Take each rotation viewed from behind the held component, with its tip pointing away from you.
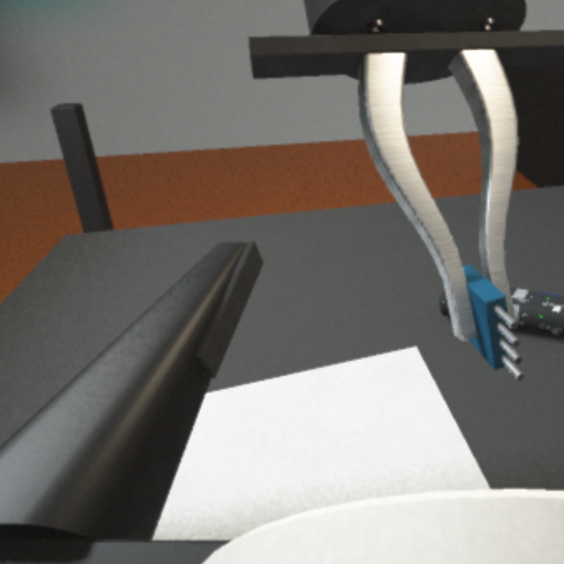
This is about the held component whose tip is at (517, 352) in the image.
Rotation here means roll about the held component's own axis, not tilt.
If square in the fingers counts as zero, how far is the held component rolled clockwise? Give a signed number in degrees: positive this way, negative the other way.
+5
